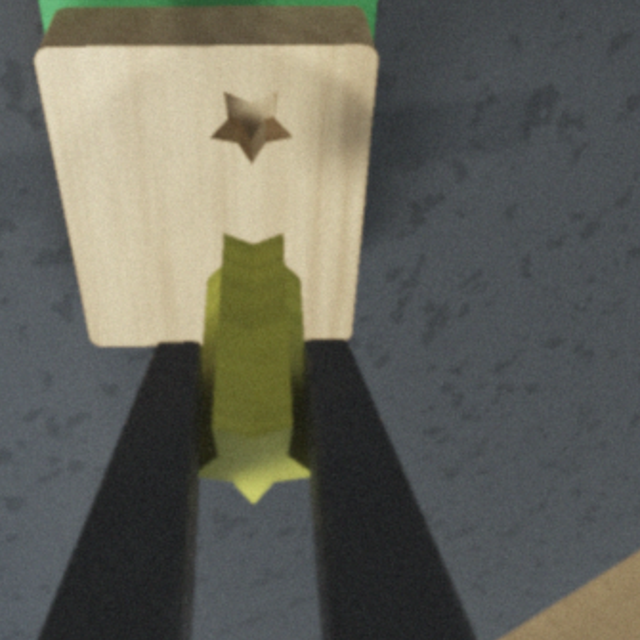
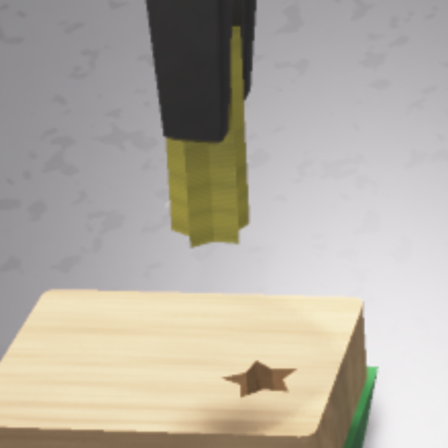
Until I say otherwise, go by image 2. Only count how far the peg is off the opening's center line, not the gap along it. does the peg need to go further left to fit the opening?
no
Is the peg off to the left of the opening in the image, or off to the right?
It's off to the left.
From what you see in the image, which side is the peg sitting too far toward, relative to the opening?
The left
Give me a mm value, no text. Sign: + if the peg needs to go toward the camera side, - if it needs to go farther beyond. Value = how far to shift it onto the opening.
1.7
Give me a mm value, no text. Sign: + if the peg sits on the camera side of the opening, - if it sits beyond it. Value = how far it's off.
-1.7
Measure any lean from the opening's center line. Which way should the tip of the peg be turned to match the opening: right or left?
Right
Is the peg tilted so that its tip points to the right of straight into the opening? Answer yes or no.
no
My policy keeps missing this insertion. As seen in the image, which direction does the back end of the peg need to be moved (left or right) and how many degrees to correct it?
Left, 2 degrees
